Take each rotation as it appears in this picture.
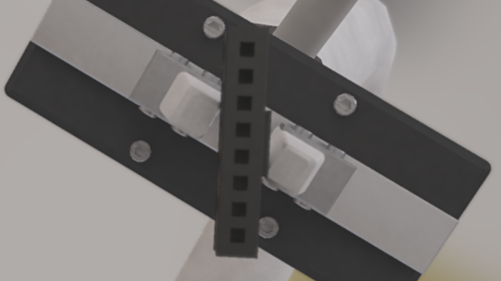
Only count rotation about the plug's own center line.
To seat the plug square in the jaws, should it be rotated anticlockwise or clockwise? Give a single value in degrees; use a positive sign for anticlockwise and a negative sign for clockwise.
-29
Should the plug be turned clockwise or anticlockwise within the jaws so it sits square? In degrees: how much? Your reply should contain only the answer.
29° clockwise
